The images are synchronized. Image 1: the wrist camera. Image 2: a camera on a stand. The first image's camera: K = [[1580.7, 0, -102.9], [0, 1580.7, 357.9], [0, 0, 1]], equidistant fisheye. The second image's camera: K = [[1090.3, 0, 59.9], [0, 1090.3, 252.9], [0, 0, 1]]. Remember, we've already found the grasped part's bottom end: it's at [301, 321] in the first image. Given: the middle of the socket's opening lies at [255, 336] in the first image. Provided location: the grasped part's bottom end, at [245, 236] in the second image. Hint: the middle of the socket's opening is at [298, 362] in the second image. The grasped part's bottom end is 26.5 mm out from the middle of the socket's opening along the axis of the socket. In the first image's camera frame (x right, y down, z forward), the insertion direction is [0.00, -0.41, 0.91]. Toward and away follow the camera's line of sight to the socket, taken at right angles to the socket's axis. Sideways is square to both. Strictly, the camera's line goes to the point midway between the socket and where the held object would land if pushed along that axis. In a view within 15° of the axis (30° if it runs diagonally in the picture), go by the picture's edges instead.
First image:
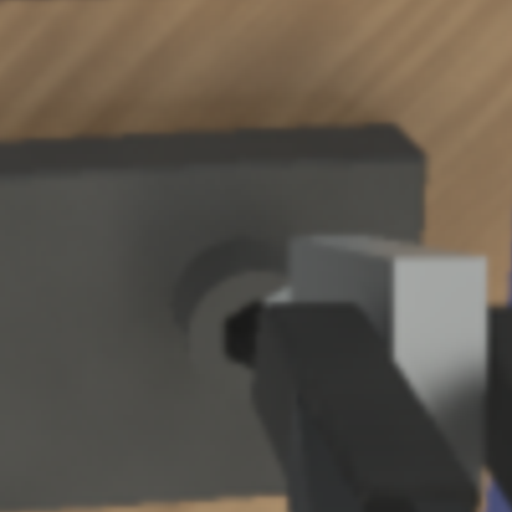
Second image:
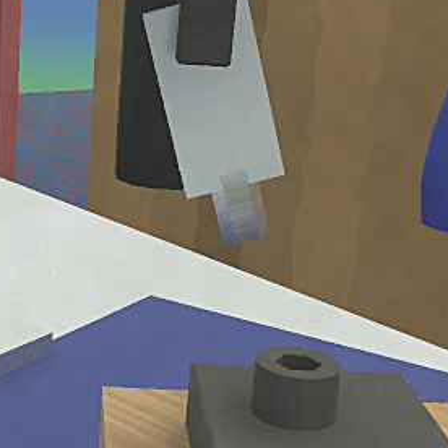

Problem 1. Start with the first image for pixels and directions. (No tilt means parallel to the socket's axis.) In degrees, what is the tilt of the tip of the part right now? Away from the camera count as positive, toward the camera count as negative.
+16°

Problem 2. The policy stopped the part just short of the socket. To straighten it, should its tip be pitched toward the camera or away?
Its tip should be pitched toward the camera.

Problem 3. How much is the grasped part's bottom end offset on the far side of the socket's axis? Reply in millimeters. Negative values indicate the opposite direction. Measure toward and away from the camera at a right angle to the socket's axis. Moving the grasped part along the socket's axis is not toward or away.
-12.3

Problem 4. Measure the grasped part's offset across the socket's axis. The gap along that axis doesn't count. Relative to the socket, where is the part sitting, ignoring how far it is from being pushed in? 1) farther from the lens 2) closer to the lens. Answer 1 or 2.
2

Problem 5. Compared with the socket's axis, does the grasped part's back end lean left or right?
Right

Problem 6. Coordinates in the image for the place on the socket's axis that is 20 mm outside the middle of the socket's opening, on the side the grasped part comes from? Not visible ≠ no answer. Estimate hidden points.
[291, 406]

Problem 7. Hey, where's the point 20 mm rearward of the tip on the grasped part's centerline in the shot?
[350, 342]

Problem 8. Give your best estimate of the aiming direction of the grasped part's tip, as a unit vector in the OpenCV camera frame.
[0.02, -0.12, 0.99]

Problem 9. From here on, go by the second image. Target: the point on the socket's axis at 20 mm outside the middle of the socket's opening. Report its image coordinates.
[308, 269]

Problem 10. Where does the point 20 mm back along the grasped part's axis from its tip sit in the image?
[223, 140]

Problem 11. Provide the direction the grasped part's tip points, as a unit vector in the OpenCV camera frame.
[0.26, 0.93, 0.27]

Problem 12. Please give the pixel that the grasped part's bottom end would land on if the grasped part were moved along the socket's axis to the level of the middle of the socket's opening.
[233, 360]

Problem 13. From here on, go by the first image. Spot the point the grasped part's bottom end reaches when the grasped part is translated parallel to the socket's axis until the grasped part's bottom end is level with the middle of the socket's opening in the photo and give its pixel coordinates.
[250, 235]

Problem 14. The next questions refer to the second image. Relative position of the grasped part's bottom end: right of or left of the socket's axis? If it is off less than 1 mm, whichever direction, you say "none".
Left
